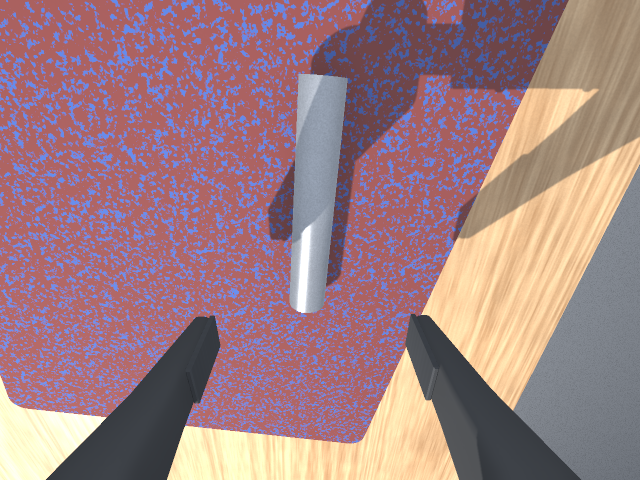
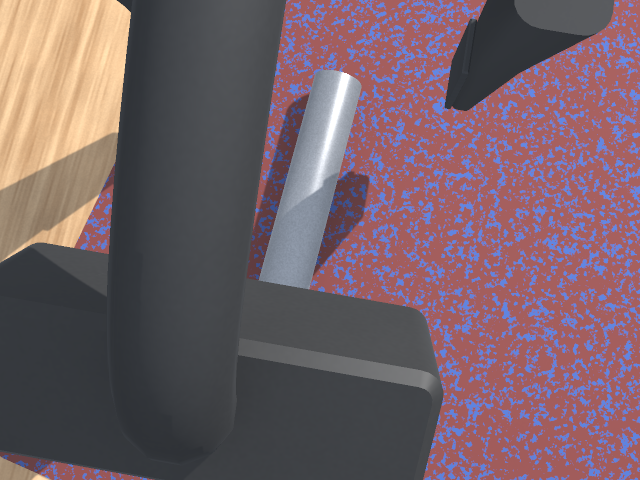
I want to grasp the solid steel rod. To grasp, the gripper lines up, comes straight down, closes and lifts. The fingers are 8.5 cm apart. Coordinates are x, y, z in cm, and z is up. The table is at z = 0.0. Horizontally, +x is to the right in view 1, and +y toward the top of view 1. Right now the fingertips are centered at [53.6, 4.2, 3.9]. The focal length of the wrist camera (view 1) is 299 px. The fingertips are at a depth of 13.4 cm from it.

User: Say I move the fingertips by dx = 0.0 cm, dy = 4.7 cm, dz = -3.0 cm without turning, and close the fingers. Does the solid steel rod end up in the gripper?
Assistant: Yes

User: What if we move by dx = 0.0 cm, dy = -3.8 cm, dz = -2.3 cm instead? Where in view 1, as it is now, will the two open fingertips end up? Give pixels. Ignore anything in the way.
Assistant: [239, 352] and [387, 351]

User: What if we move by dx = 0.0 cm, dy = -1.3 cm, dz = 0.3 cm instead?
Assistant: [220, 358] and [405, 356]

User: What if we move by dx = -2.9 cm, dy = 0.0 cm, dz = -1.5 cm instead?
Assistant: [166, 309] and [339, 308]

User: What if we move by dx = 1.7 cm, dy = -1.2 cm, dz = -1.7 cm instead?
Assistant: [263, 324] and [427, 323]

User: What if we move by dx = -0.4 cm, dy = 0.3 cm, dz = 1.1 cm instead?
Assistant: [200, 343] and [406, 342]
